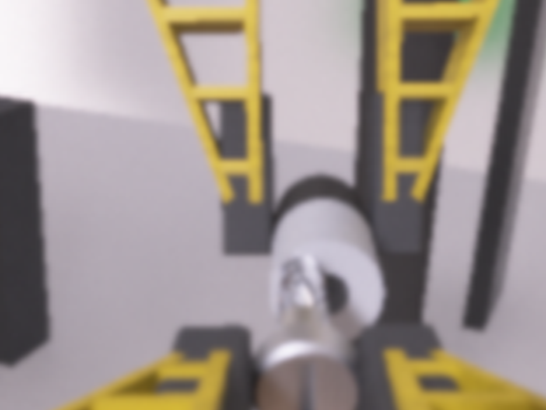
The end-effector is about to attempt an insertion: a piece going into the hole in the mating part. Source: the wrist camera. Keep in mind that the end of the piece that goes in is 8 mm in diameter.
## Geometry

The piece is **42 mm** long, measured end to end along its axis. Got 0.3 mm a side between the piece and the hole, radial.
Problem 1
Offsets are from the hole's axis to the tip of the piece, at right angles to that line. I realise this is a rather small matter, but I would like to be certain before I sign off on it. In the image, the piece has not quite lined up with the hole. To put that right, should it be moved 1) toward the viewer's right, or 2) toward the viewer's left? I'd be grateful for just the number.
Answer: 1

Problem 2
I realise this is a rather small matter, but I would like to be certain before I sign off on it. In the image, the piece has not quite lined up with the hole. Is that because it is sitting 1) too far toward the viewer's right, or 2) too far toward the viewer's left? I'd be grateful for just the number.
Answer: 2

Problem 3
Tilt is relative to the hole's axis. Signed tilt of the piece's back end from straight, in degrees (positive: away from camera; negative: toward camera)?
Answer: +2°

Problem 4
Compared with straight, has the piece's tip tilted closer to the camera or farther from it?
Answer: Closer to the camera.

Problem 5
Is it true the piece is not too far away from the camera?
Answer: Yes
